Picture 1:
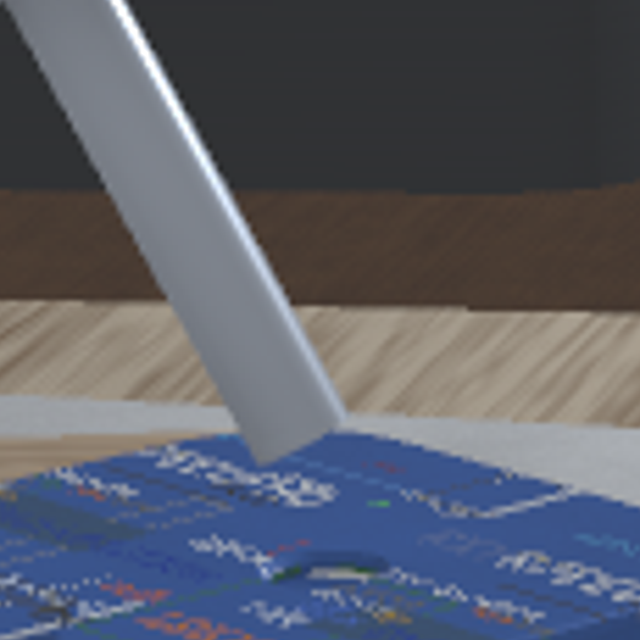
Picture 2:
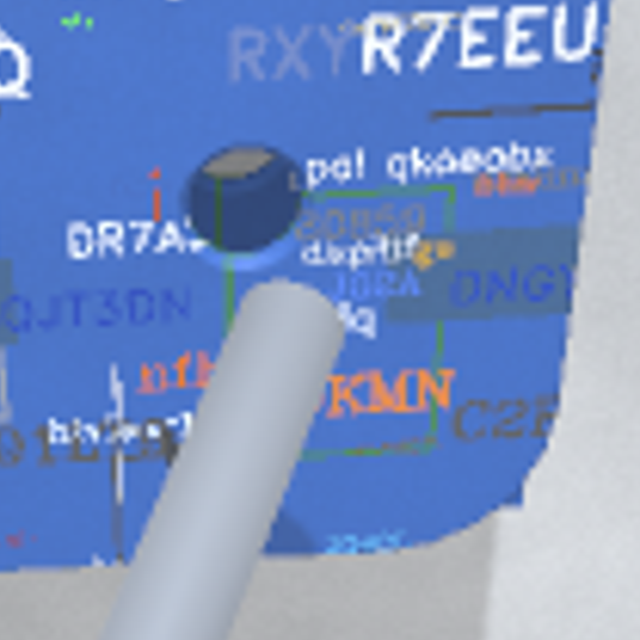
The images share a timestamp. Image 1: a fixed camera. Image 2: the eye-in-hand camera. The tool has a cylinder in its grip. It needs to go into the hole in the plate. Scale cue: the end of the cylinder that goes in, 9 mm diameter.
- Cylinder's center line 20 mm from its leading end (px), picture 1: (194, 237)
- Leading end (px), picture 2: (292, 322)

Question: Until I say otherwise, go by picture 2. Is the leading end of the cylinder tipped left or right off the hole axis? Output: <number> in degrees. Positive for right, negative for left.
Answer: 24
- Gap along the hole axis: 12.9 mm

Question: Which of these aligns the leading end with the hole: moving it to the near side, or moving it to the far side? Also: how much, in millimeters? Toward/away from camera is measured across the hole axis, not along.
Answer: 4.2 mm to the near side

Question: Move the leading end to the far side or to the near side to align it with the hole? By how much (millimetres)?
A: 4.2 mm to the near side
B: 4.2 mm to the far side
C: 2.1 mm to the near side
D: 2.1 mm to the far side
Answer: A
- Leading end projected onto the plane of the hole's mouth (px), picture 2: (279, 247)
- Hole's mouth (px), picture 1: (323, 568)

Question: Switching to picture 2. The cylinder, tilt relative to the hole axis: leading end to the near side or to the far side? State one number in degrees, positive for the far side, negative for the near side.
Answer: -13
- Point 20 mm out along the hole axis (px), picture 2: (263, 326)
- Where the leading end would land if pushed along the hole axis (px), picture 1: (310, 583)
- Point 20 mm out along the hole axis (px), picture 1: (314, 347)
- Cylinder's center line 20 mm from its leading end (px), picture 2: (218, 505)
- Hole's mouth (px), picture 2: (244, 208)
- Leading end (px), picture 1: (304, 440)
